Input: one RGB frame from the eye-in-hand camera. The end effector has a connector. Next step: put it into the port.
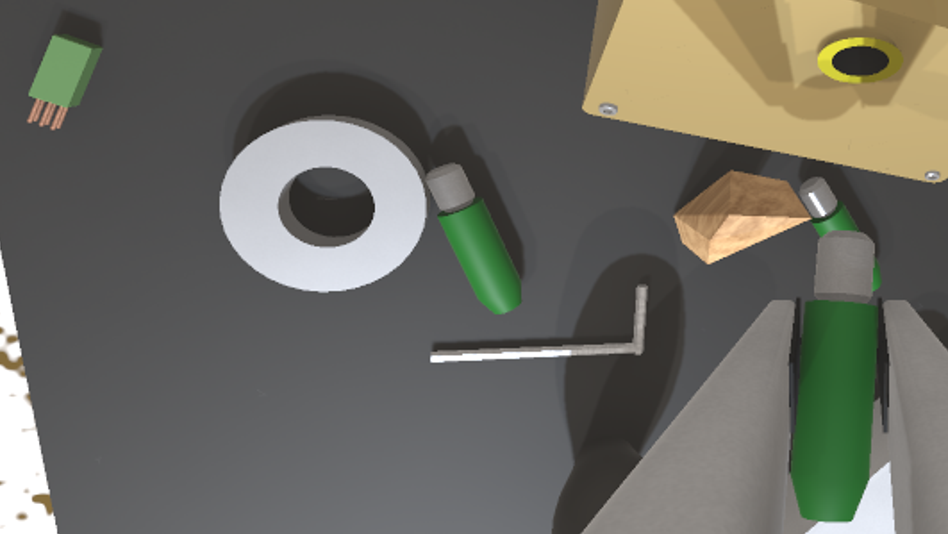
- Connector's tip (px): [847, 234]
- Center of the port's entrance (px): [860, 61]
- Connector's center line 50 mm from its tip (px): [827, 504]
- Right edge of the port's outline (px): [889, 61]
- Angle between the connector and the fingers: 57.6°
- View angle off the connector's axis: 79.1°
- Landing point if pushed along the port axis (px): [846, 87]
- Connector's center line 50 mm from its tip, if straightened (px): [848, 508]
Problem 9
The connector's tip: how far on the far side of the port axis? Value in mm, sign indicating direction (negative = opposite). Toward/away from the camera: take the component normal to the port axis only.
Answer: +11
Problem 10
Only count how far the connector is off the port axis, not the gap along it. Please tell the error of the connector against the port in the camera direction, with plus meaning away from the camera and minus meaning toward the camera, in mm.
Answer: +11 mm
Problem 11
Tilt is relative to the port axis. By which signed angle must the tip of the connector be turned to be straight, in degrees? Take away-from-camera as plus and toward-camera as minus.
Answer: +8.3°
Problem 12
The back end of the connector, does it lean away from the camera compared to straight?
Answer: Yes
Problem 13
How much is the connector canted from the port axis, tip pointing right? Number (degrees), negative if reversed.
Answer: +4.4
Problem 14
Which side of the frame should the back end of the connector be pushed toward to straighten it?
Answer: Right
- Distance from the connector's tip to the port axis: 11 mm
